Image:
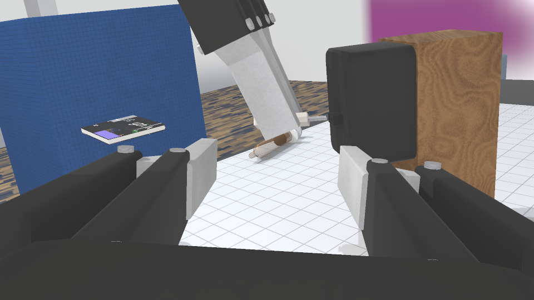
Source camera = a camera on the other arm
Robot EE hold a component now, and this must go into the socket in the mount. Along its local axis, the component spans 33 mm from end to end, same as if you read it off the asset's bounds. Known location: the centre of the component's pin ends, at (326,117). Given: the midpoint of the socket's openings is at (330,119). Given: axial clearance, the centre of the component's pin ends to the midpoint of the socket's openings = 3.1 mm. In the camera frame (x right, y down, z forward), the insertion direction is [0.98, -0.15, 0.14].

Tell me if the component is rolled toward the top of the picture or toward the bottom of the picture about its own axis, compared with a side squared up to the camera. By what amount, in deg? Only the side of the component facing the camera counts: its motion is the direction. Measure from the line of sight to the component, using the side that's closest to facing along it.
Can't tell exactly from this view: probably between 25 degrees up and 22 degrees down. A closer look or another angle would help.

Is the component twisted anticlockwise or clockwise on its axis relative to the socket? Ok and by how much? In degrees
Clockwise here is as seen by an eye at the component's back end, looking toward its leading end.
Unclear from this view: probably between 9 degrees clockwise and 37 degrees anticlockwise. I'd look again from closer, or from another side.

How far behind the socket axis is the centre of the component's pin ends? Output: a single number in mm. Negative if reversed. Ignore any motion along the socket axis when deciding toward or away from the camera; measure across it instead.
-4.4

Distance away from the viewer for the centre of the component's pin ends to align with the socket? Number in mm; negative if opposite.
4.4

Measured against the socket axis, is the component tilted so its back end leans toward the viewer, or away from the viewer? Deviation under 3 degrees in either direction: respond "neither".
Away

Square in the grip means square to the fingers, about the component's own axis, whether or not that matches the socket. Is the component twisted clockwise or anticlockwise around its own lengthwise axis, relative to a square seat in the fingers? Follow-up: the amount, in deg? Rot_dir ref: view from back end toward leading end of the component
Unclear from this view: probably between 18 degrees anticlockwise and 65 degrees anticlockwise. A closer look or another angle would help.

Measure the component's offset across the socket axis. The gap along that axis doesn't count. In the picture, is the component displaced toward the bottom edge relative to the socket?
No

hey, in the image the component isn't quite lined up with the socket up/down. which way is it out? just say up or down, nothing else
up

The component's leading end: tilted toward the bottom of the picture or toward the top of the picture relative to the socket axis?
Down

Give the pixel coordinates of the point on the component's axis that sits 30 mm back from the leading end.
(261,122)

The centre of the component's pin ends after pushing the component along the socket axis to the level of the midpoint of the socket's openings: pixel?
(333,116)

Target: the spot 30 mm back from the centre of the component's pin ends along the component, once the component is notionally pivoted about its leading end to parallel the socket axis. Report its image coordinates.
(261,127)

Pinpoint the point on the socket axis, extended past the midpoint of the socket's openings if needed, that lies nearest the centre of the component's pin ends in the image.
(324,120)

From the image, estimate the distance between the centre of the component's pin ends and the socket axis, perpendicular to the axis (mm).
4.4 mm

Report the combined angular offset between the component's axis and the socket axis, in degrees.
21 degrees
